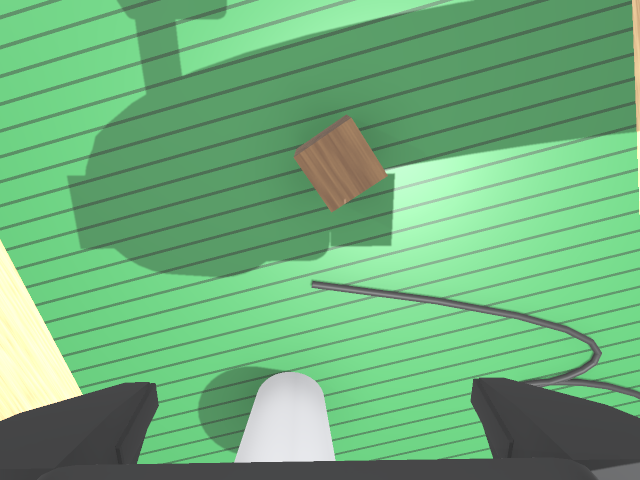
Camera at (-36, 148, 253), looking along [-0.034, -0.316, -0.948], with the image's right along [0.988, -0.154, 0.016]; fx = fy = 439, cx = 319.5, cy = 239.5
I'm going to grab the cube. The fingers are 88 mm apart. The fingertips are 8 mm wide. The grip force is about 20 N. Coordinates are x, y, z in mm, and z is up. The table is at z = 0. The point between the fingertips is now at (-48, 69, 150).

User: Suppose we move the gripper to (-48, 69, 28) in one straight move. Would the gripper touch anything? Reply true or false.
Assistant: false

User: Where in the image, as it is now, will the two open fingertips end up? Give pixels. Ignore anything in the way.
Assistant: (232, 247) and (394, 246)

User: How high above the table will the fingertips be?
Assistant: 28 mm
